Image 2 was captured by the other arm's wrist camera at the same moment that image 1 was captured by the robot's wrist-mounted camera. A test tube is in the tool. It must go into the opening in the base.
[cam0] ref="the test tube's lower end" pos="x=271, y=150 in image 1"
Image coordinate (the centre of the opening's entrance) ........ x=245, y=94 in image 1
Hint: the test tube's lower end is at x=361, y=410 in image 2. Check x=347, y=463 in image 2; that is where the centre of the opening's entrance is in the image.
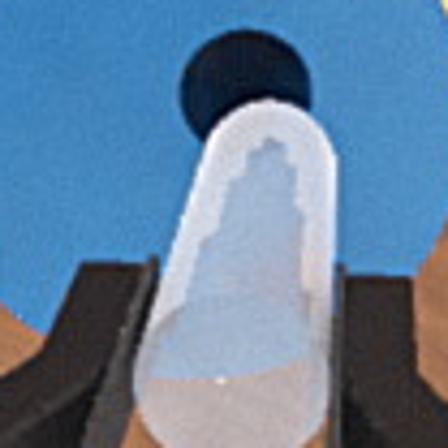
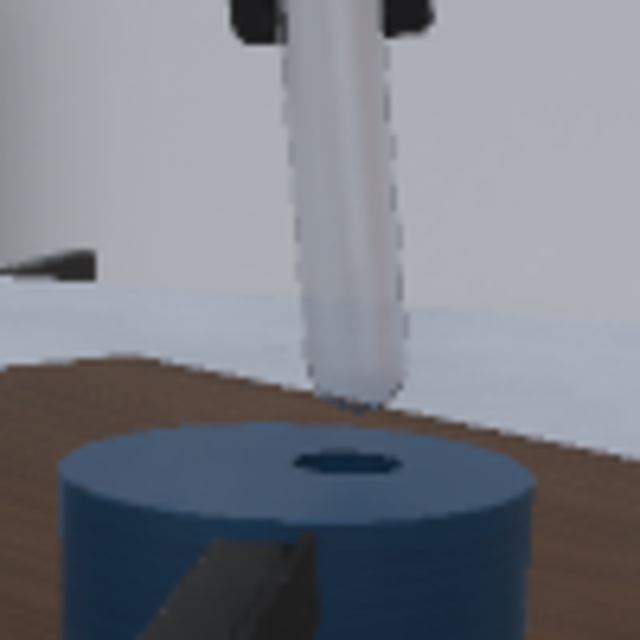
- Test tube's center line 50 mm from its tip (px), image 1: x=245, y=305
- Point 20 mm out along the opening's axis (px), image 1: x=256, y=146
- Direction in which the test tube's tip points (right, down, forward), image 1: [0.03, -0.34, 0.94]
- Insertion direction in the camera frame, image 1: [-0.08, -0.39, 0.92]
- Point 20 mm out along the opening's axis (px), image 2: x=351, y=325
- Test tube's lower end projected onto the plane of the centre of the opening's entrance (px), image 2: x=359, y=470
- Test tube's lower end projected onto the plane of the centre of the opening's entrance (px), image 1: x=266, y=128

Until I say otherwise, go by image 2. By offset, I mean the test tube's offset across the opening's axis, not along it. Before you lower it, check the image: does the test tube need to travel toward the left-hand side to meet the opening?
Yes

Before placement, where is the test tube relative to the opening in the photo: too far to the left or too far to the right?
It's too far to the right.

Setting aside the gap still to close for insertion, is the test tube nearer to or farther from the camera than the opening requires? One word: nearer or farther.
nearer

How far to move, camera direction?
5 mm away from the camera.

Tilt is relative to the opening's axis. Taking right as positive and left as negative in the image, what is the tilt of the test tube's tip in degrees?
6°

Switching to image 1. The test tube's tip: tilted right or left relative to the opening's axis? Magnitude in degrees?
Right, 6 degrees

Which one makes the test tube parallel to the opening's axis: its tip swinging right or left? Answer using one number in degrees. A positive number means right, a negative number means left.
-6
